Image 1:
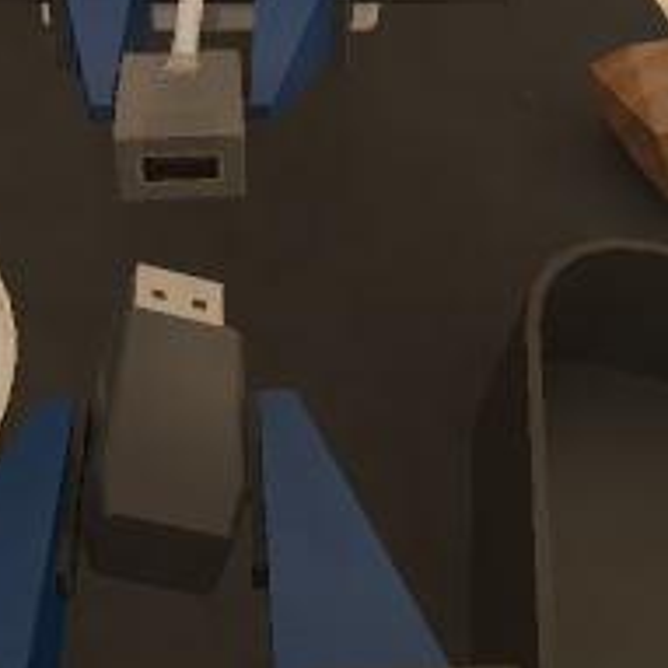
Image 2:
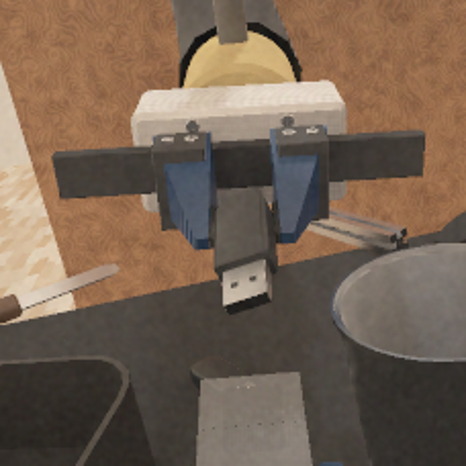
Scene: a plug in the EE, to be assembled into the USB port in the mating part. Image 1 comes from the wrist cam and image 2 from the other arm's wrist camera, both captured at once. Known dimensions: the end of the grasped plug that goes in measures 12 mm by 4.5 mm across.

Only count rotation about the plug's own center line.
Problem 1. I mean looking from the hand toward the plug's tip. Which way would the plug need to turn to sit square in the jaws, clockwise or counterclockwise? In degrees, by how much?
Counterclockwise, 19 deg
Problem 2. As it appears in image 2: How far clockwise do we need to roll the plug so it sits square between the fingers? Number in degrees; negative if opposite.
+19
